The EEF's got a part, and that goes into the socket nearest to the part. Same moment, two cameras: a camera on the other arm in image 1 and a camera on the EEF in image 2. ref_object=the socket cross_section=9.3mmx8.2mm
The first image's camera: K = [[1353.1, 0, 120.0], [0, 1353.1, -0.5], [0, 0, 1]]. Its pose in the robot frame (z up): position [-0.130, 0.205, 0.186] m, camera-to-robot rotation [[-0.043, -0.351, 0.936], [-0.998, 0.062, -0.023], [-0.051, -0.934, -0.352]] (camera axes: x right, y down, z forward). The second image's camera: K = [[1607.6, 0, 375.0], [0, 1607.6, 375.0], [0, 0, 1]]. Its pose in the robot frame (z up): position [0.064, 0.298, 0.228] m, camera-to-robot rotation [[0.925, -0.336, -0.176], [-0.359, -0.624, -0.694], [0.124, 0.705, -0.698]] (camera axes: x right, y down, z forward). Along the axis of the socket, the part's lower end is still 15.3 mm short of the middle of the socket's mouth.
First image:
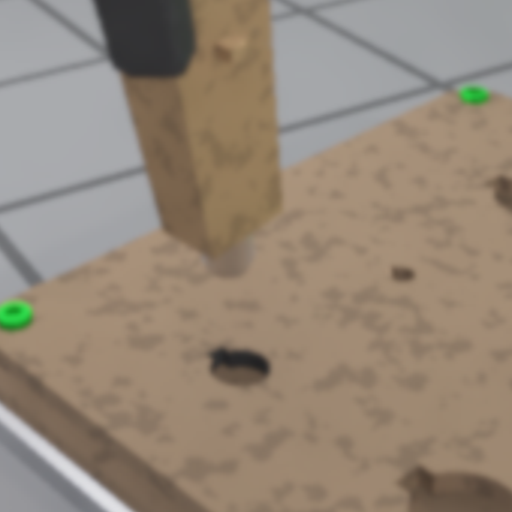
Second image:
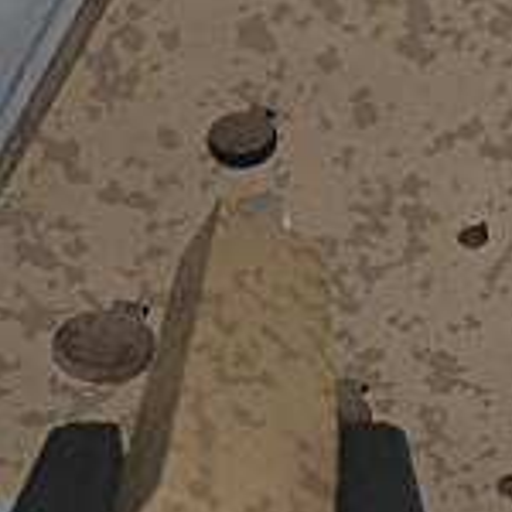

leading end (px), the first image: (230,266)
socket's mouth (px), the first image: (240,367)
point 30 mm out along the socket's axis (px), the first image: (236,172)
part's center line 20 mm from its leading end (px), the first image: (209,141)
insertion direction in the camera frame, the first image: [0.05, 0.93, 0.35]
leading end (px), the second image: (257,213)
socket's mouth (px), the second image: (242,140)
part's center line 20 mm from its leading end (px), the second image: (245,325)
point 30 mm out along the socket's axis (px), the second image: (260,311)
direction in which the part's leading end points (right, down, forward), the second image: [0.01, -0.65, 0.76]
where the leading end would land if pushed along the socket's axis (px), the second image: (248,131)
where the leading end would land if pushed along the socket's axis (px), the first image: (232,362)
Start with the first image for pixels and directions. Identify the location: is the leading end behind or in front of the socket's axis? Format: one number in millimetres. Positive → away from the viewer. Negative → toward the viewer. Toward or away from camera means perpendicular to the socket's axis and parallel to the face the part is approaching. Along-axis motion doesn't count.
1.1
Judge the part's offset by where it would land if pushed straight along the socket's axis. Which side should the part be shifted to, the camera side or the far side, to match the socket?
The camera side, 1.1 mm.
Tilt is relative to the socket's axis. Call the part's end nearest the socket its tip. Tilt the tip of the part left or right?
Left
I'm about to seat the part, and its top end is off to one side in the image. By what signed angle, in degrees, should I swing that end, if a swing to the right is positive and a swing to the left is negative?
7°
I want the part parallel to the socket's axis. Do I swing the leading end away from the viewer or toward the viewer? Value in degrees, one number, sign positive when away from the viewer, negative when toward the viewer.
-6
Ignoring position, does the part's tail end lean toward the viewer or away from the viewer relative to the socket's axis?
toward
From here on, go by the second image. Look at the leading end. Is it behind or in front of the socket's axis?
in front
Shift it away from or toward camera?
Away
